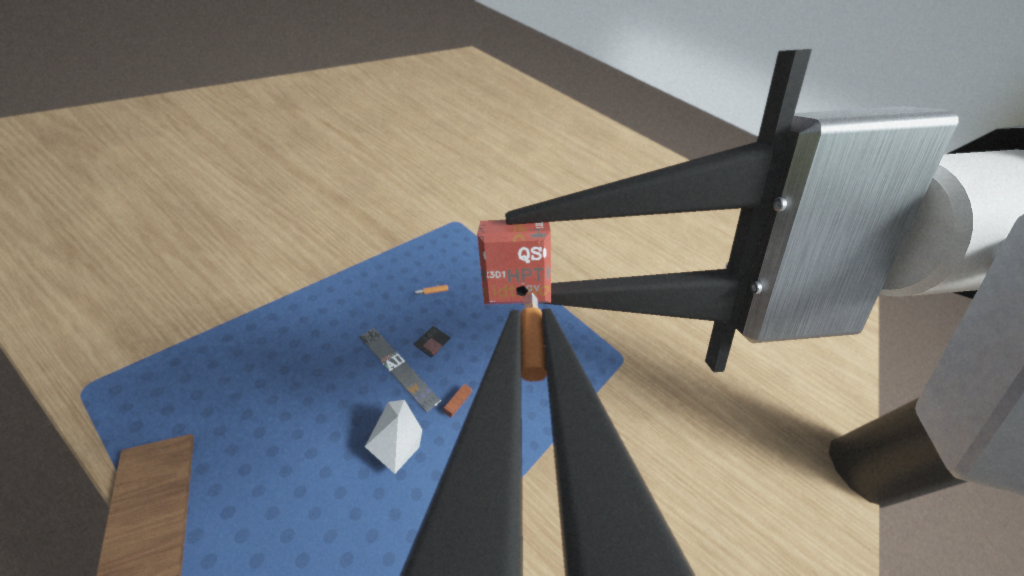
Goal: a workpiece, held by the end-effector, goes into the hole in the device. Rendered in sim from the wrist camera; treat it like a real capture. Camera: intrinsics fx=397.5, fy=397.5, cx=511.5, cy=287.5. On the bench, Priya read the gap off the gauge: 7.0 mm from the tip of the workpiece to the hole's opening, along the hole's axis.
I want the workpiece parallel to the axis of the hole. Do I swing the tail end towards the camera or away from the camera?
towards

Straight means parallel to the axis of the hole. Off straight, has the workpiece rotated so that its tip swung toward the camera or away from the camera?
Toward the camera

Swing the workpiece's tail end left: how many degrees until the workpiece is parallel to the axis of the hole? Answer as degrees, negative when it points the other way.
0.0
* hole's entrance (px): [521, 291]
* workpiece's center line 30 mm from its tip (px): [532, 354]
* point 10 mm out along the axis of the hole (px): [522, 305]
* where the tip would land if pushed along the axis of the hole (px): [529, 288]
